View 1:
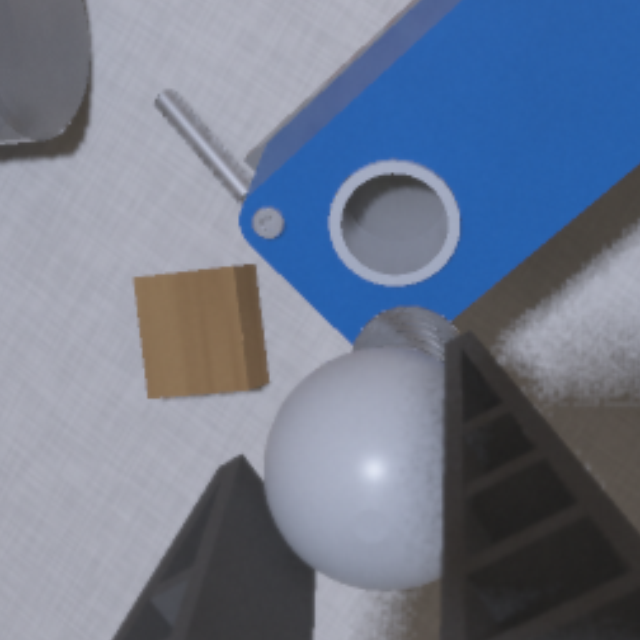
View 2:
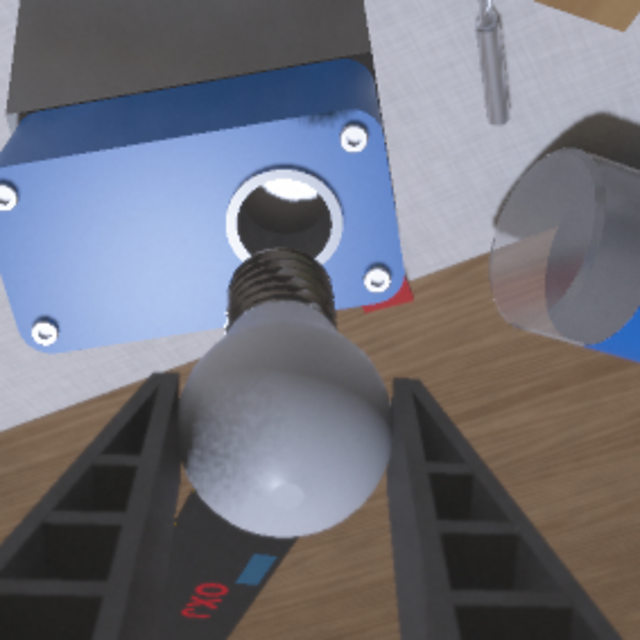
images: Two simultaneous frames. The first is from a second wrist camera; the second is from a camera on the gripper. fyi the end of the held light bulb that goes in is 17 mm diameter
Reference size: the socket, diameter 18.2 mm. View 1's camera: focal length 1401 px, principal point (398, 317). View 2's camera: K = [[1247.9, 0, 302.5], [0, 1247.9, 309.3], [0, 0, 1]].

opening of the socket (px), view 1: (394, 224)
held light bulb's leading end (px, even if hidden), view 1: (410, 358)
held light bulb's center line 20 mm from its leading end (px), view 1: (397, 415)
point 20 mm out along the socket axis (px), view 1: (391, 267)
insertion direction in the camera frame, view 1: [0.02, -0.39, 0.92]
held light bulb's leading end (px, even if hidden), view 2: (279, 292)
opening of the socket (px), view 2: (284, 224)
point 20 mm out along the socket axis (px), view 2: (282, 268)
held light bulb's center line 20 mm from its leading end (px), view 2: (282, 362)
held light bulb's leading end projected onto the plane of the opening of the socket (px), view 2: (284, 194)
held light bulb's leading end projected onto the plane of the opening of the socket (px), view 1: (413, 254)
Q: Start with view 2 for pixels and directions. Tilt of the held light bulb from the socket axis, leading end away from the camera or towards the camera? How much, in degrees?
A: 5° towards
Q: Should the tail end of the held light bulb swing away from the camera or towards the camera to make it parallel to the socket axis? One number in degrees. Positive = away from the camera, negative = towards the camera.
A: -5
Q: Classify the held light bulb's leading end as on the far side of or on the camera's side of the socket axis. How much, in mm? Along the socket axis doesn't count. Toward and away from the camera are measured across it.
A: 6 mm to the camera's side
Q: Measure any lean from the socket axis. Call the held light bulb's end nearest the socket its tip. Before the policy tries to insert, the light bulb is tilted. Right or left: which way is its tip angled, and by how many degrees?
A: Left, 2 degrees
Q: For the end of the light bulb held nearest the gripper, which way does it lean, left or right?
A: right
